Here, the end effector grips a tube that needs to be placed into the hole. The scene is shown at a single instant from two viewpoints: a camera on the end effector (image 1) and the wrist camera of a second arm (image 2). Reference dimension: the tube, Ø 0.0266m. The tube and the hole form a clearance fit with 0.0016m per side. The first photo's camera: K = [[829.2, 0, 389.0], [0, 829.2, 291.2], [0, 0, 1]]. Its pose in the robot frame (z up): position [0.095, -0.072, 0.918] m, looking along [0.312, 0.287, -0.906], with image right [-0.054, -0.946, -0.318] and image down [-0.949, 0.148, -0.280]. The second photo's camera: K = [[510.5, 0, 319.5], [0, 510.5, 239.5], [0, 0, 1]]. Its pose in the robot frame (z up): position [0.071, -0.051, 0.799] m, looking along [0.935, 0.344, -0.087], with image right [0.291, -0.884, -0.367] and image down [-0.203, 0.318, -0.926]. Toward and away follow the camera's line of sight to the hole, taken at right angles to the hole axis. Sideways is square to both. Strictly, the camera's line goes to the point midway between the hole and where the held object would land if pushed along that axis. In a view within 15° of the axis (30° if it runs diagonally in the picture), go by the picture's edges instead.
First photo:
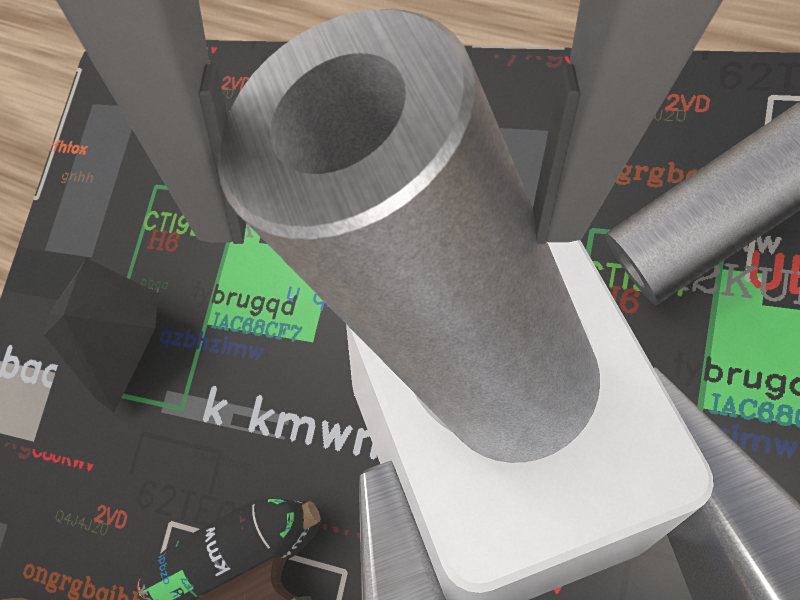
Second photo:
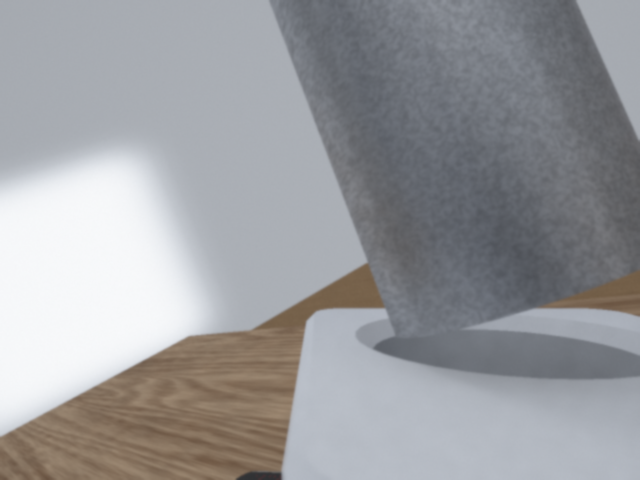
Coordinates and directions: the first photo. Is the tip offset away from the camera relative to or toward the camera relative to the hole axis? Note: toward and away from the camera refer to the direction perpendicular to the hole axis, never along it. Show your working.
The first photo: tip at (518, 383), hole at (499, 354)
The second photo: tip at (525, 288), hole at (504, 336)
Let g be the gap along the axis, d the offset away from the first photo's camera, and s the offset to the right in the first photo
s ≈ 4.5 mm
In the first photo it looks -3.8 mm out along the axis: 0.44 g + 0.9 d - 0.03 s = -3.8
In the second photo it looks 4.7 mm out along the axis: 0.98 g + 0.18 d - 0.06 s = 4.7
Solving: g = 6.4 mm, d = -7.2 mm
Answer: Toward
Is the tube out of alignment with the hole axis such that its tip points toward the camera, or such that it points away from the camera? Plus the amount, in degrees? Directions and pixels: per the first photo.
Away, 8 deg
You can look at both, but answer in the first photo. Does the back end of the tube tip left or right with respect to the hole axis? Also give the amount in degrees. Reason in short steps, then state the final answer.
Tip at (518, 383)
50 mm back along its center line: (416, 231)
If it were straight, that would be at (578, 210)
The difference has a component of 148.9 px left
At about 8.76 px/mm, that's 148.9 / 8.76 = 17.0 mm
Its back end leans asin(17.0 / 50) = 20° that way, so its tip points right
Answer: Left, 20 deg
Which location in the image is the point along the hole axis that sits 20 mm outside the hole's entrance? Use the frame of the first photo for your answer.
(513, 300)
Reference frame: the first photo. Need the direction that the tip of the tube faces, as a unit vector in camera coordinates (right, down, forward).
[0.36, 0.45, 0.82]
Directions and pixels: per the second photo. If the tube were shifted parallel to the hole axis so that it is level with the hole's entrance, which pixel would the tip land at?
(524, 354)
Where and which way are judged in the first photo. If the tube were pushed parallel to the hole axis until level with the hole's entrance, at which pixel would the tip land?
(513, 398)
